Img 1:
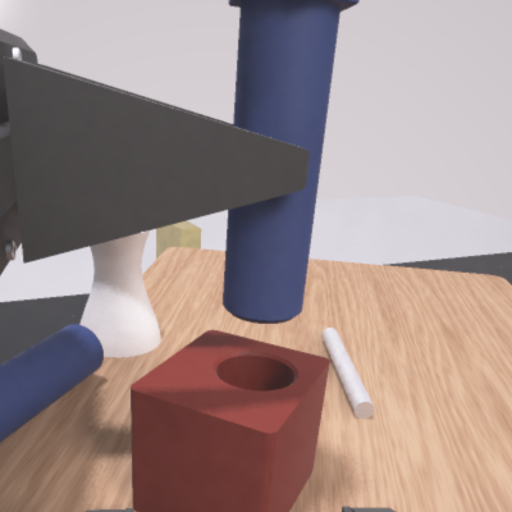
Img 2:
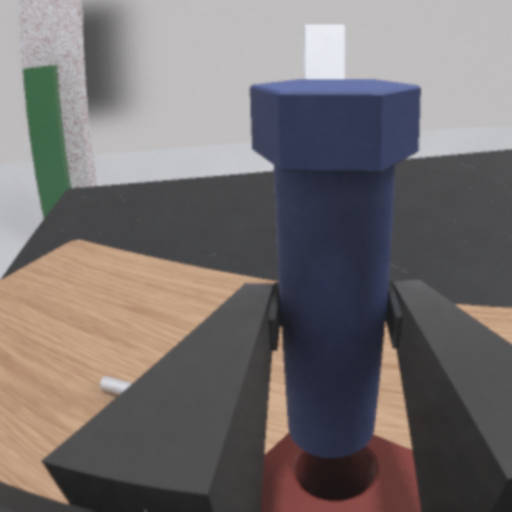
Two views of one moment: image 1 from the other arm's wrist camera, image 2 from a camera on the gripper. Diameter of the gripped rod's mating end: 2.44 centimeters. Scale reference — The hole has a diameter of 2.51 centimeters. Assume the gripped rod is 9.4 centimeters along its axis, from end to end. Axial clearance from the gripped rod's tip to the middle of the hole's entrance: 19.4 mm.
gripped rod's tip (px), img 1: (261, 311)
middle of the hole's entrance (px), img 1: (255, 369)
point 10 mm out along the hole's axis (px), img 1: (258, 341)
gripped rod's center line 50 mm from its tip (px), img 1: (277, 136)
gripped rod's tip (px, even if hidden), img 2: (331, 429)
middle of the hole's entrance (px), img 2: (335, 467)
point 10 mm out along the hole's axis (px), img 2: (335, 449)
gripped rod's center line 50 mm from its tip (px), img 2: (333, 283)
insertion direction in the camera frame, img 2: [0.01, 0.97, 0.26]
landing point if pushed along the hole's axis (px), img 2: (330, 466)
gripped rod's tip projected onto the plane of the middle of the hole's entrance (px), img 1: (256, 367)

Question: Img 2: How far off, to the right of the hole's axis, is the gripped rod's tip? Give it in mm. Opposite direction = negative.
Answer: -1.5

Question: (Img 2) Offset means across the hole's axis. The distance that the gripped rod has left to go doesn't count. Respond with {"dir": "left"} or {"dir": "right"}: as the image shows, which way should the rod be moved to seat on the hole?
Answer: {"dir": "right"}
